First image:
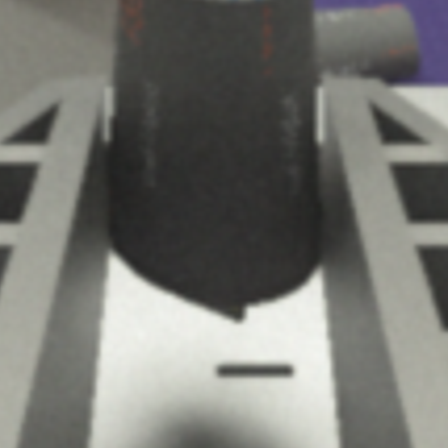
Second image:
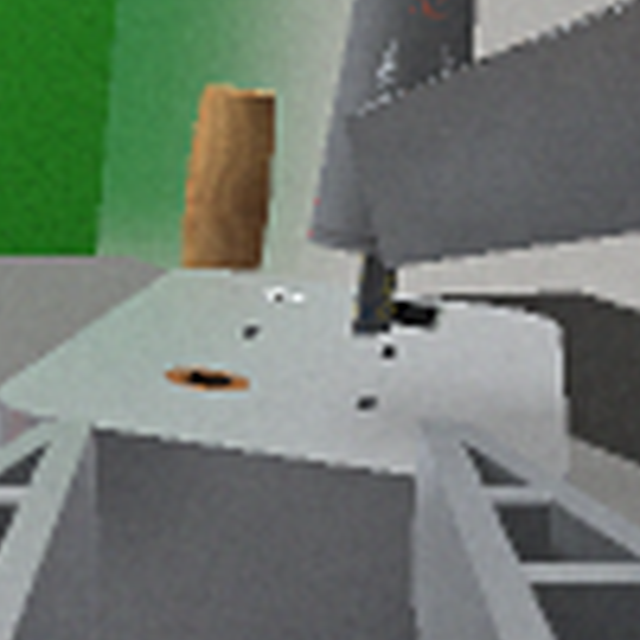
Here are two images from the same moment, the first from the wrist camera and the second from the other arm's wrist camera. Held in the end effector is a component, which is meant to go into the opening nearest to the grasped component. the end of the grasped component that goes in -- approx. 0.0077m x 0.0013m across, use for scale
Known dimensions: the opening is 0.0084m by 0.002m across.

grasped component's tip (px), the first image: (211, 307)
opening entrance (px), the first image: (255, 370)
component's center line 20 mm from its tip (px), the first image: (213, 169)
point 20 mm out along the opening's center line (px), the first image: (258, 243)
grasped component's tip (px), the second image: (370, 333)
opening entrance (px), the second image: (366, 403)
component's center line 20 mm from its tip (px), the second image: (392, 171)
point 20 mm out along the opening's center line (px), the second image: (387, 249)
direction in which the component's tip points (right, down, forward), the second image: [-0.11, 0.95, 0.30]
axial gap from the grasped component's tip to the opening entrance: 10 mm
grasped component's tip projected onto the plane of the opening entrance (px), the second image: (360, 410)
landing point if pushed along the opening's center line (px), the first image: (211, 367)
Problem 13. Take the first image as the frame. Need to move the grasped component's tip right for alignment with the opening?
yes
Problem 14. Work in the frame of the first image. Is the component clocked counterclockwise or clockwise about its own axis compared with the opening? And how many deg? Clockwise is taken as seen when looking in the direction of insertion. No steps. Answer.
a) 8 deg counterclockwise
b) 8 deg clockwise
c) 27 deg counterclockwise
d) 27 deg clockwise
d
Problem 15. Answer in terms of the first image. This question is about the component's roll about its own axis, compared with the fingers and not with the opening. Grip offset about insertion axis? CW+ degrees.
+27°
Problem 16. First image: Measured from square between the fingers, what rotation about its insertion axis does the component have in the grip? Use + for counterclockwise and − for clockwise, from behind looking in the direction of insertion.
-27°
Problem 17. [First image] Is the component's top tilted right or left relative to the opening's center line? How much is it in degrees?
1 deg right
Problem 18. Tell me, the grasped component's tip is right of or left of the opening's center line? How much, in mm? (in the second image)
1 mm left
